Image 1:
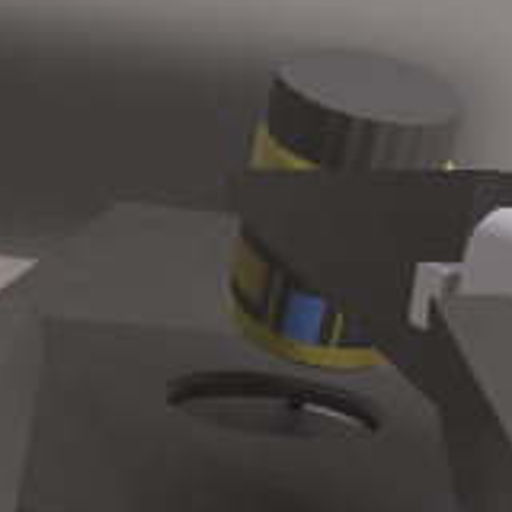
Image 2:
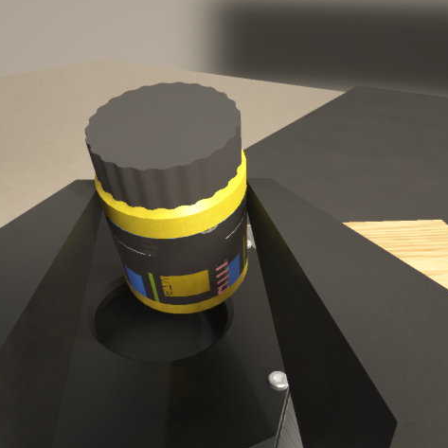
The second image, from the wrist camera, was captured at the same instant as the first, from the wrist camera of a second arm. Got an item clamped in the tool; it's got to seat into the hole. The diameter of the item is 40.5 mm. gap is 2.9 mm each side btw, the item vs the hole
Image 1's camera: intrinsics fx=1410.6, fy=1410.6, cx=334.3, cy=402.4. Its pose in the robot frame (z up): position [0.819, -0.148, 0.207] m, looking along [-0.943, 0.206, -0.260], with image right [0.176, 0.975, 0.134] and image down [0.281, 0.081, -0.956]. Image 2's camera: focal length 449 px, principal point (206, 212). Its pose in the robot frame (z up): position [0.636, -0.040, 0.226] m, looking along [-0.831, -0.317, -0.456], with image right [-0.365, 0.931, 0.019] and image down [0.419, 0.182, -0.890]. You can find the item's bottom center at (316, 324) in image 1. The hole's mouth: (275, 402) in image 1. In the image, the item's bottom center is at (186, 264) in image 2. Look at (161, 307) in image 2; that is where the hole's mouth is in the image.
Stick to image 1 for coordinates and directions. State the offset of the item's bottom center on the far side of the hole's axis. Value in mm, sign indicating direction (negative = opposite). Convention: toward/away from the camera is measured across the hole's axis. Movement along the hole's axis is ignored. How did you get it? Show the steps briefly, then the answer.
Image 1: bottom at (316, 324), hole at (275, 402)
Image 2: bottom at (186, 264), hole at (161, 307)
Let g be the gap along the axis, d the offset away from image 1's camera, and s the offset to the right in image 1
s ≈ 6.7 mm
In image 1 it looks 18.1 mm out along the axis: 0.96 g + 0.26 d = 18.1
In image 2 it looks 8.7 mm across the axis (right is positive): 0.62 d + 0.79 s = 8.7
Solving: g = 17.4 mm, d = 5.5 mm
Answer: 5.5
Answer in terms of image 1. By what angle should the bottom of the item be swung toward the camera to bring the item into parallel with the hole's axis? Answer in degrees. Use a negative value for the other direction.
17
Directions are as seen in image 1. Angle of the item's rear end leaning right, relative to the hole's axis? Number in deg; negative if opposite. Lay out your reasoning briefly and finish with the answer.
Bottom at (316, 324)
50 mm back along its center line: (364, 112)
If it were straight, that would be at (347, 94)
The difference has a component of 18.4 px right
At about 4.86 px/mm, that's 18.4 / 4.86 = 3.8 mm
Its rear end leans asin(3.8 / 50) = 4° that way, so its bottom points left
Answer: 4
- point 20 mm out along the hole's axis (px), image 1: (286, 313)
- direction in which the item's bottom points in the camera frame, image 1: [-0.20, 0.82, 0.53]
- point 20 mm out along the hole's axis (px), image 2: (160, 259)
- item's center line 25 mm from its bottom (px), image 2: (177, 211)
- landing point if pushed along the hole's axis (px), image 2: (186, 306)
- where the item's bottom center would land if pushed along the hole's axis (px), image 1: (306, 399)
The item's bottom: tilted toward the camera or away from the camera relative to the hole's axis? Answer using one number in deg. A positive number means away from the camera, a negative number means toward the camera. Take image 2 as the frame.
17
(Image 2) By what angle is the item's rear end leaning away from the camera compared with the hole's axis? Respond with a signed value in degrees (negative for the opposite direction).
-17
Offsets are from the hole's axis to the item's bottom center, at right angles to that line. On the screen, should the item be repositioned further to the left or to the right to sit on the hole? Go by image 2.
It should be repositioned further to the left.
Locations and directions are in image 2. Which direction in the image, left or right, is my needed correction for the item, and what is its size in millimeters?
Left, 8.7 mm
